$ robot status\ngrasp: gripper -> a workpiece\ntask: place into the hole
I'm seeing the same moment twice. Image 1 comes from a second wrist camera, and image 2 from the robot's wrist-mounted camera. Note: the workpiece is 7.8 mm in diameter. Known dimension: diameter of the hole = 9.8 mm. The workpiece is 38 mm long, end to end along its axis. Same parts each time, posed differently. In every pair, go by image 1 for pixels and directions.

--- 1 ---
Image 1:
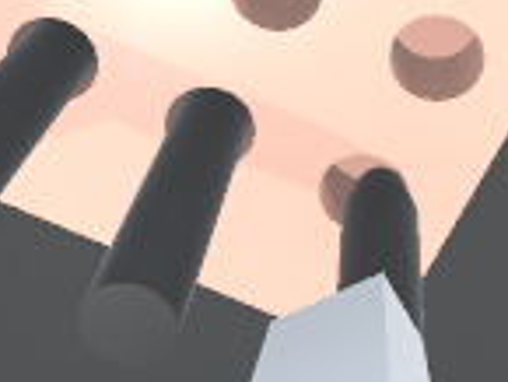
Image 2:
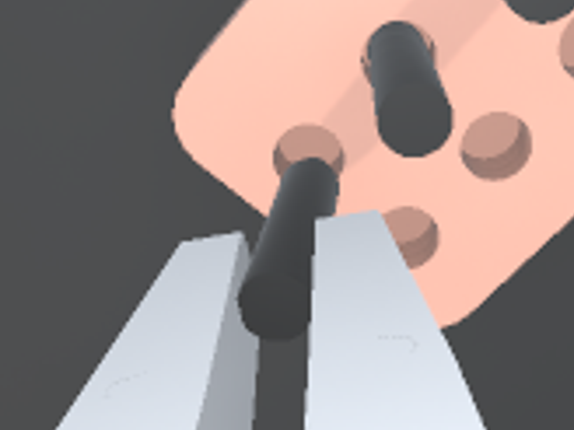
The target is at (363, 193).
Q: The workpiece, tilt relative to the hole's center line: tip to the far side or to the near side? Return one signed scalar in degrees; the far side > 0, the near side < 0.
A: -3.8

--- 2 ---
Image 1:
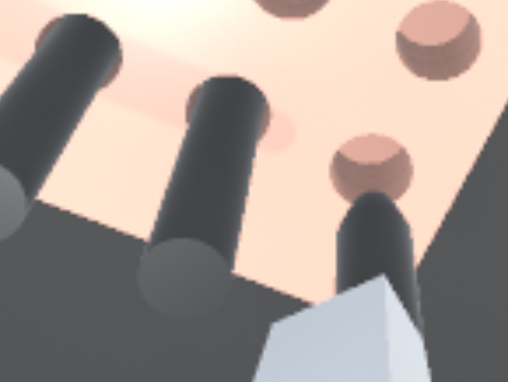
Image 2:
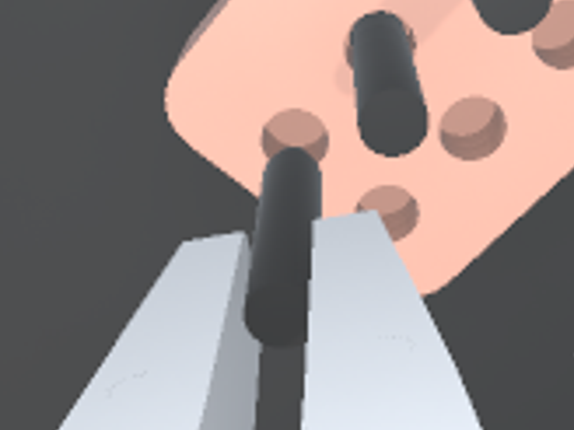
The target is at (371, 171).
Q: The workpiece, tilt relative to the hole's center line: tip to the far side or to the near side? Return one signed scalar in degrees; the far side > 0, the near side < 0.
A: 0.0

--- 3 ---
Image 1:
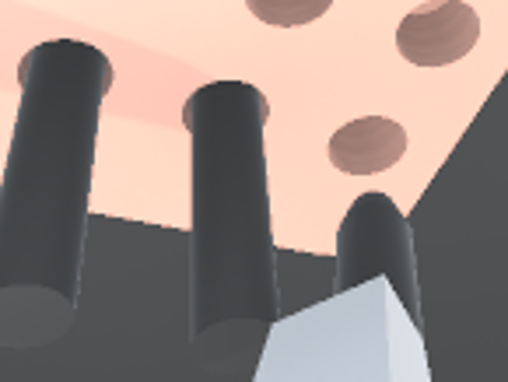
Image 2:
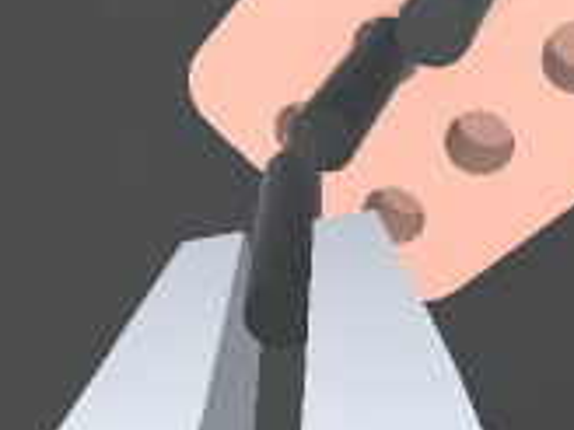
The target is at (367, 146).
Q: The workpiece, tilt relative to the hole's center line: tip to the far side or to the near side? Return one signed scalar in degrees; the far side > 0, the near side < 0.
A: 17.2

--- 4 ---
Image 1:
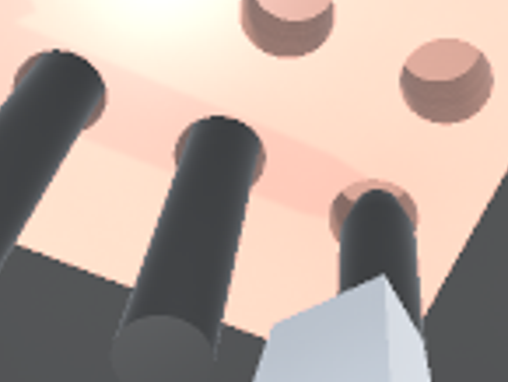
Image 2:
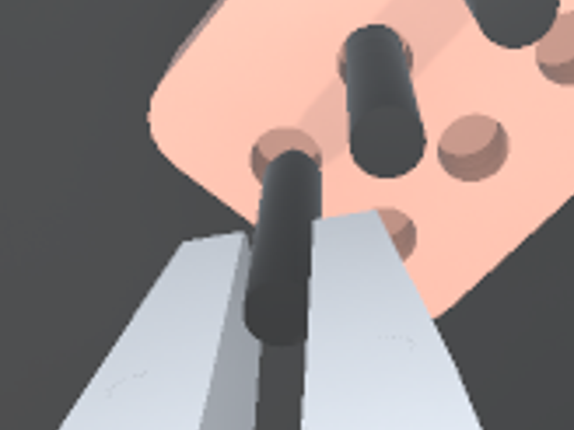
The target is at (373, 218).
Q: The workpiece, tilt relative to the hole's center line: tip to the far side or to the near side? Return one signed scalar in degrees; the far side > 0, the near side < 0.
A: 0.0

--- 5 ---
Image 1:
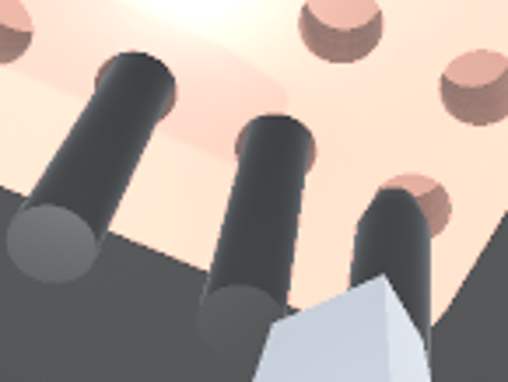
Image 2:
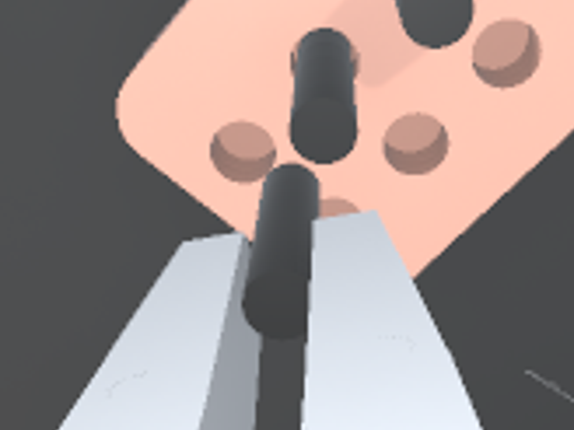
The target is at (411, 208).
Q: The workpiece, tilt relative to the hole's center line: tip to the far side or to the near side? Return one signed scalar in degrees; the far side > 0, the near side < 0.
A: -0.4

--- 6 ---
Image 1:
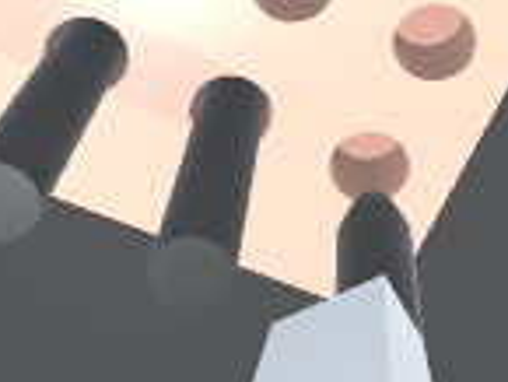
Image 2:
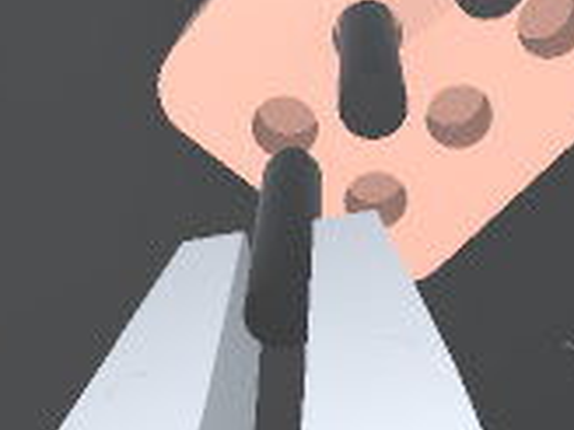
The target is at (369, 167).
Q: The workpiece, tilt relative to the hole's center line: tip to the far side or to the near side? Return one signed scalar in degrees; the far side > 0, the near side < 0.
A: 1.1
